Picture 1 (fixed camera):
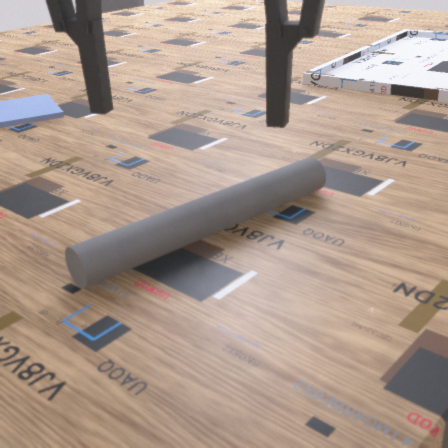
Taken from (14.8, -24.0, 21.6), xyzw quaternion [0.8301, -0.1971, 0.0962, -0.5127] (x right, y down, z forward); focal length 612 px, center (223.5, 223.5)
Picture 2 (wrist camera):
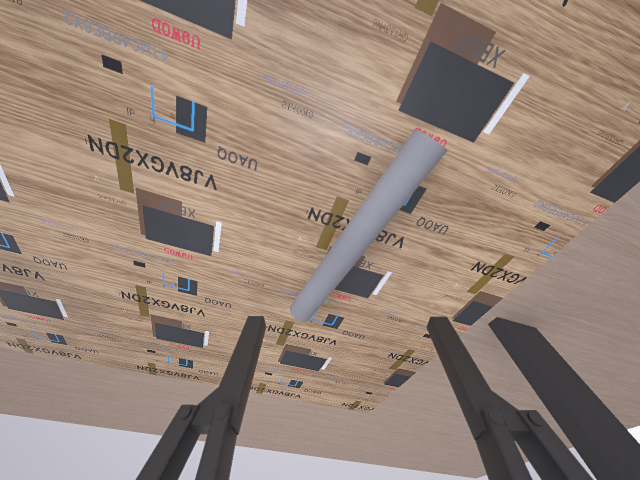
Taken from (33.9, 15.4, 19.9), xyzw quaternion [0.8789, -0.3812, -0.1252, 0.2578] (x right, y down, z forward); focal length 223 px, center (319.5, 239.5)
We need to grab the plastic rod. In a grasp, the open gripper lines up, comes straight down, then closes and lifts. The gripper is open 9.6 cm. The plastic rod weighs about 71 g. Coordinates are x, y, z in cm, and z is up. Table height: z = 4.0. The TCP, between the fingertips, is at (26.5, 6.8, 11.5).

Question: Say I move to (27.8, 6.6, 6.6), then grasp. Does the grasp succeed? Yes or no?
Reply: No
